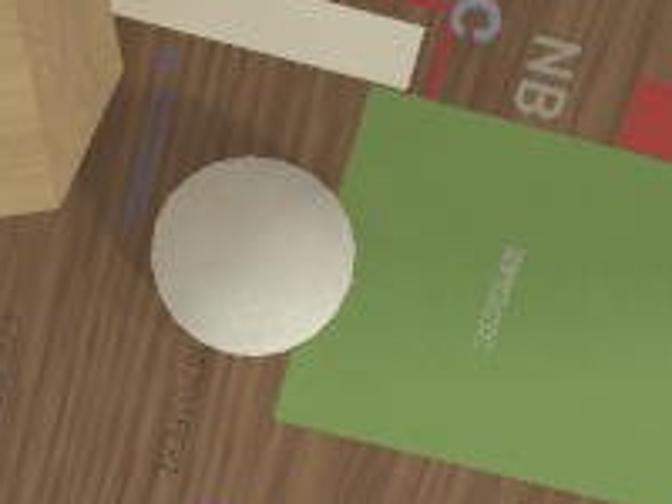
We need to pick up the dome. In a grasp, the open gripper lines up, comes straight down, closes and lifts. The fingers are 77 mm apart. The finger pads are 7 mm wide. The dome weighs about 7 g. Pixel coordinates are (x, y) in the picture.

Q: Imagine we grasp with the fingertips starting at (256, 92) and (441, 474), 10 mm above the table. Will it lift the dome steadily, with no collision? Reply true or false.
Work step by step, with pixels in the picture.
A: Way in: clear.
The fingers overlap it by 4 mm from their tips.
They only catch its edge, so the first finger pushes it aside.
Answer: false
